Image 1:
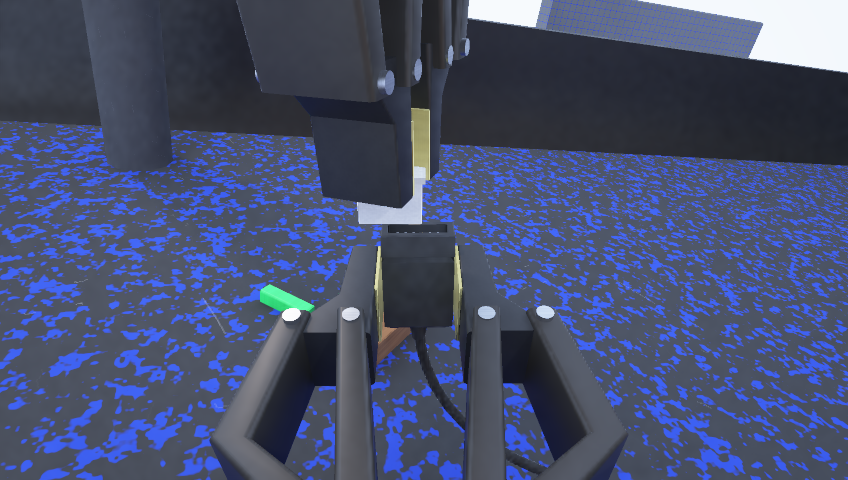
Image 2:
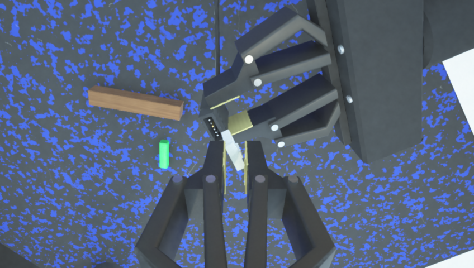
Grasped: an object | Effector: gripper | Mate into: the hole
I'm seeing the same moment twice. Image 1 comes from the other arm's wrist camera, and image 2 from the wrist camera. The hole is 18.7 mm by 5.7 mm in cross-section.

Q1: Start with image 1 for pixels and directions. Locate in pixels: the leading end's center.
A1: (390, 219)

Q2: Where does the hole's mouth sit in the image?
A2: (417, 228)

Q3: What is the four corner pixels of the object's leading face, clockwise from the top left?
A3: (360, 213), (421, 214), (422, 224), (358, 224)

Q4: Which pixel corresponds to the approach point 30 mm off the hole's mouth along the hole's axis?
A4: (417, 133)

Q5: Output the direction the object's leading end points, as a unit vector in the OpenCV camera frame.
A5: [-0.01, 0.75, 0.66]

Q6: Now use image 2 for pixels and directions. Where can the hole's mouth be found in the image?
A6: (213, 129)

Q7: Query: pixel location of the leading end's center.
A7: (230, 141)

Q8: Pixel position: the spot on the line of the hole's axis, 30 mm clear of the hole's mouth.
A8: (210, 162)

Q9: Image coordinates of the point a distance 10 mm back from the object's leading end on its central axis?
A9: (233, 151)

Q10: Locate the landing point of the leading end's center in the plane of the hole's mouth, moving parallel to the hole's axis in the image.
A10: (230, 134)

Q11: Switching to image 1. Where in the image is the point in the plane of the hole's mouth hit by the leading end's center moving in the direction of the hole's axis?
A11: (391, 241)

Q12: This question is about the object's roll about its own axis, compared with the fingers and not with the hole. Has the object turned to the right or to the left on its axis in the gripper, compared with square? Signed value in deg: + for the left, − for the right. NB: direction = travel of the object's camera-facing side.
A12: -22

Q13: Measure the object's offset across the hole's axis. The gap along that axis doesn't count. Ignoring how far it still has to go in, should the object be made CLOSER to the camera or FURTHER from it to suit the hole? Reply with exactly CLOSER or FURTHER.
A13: FURTHER

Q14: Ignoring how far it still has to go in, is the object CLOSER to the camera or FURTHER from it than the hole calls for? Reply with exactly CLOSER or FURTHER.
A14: CLOSER

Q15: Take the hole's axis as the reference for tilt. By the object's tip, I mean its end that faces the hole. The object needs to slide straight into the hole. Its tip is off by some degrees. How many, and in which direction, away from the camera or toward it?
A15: 13 degrees, away from the camera.
